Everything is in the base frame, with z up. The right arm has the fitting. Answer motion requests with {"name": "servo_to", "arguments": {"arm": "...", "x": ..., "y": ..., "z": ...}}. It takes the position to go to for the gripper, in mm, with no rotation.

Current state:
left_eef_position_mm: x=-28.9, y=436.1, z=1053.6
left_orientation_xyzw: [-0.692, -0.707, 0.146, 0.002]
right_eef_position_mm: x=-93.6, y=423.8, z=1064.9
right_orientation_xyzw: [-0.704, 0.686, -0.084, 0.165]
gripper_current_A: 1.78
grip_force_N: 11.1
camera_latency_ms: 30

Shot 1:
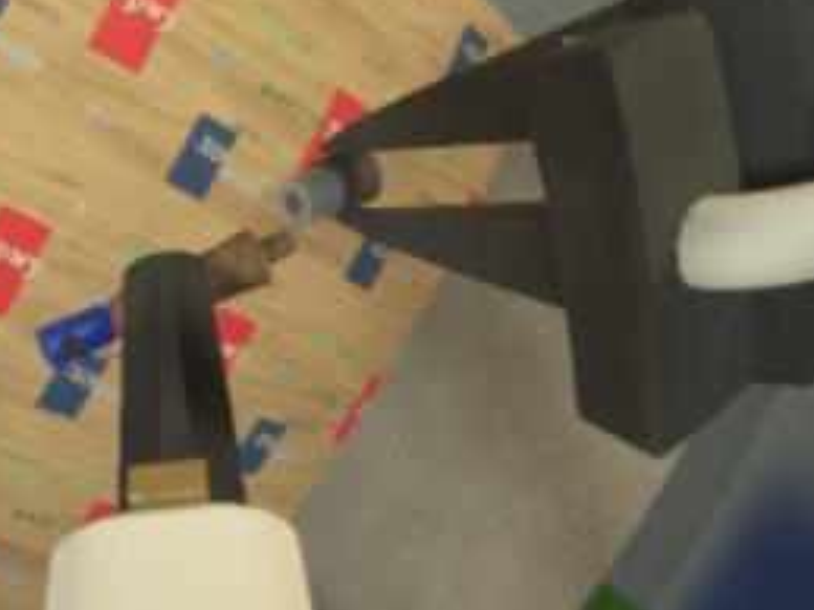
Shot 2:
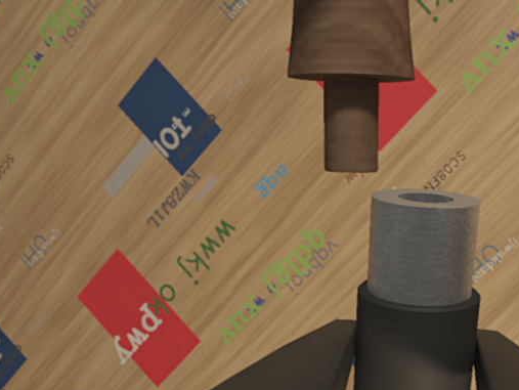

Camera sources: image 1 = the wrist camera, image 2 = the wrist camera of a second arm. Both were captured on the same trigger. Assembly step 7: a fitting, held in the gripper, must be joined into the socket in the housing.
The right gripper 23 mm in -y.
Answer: {"name": "servo_to", "arguments": {"arm": "right", "x": -93.6, "y": 400.8, "z": 1064.9}}
